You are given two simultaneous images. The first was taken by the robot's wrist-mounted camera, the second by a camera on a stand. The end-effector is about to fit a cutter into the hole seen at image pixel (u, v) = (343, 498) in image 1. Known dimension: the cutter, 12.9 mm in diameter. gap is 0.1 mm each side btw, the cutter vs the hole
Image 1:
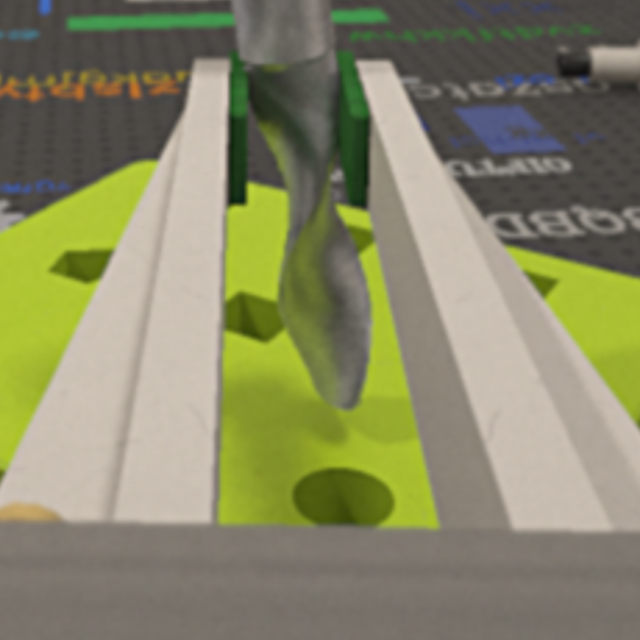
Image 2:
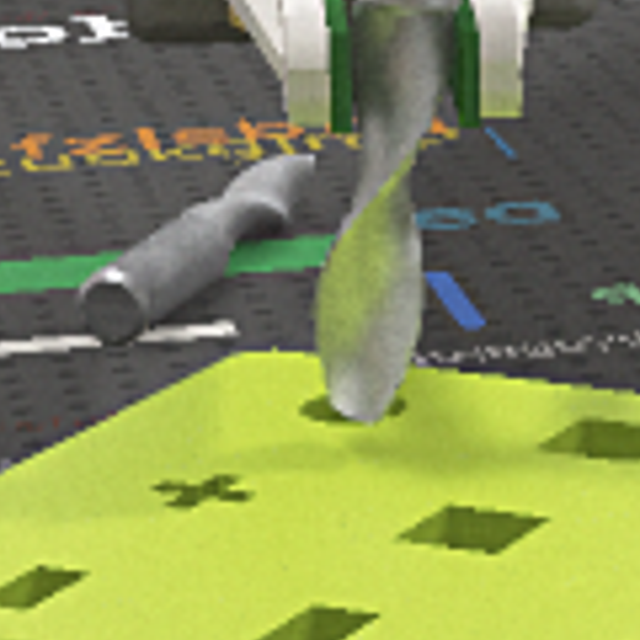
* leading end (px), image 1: (336, 387)
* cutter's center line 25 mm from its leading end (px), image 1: (312, 221)
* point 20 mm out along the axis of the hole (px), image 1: (346, 355)
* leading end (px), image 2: (355, 405)
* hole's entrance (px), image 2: (353, 407)
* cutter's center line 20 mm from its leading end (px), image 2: (375, 242)
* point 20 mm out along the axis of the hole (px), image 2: (347, 248)
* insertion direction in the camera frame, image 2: [0.02, 0.98, 0.20]
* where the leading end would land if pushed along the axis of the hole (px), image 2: (357, 450)
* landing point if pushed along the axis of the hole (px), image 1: (335, 422)
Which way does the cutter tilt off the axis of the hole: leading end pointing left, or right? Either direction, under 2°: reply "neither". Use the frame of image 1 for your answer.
right
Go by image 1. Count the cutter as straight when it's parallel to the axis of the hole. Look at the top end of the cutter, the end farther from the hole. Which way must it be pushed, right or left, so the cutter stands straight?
Right
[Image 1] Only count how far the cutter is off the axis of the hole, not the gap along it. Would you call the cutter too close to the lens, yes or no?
No
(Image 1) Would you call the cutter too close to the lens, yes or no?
No
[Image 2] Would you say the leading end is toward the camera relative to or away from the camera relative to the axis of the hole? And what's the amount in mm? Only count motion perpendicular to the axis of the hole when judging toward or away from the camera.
toward, 17 mm
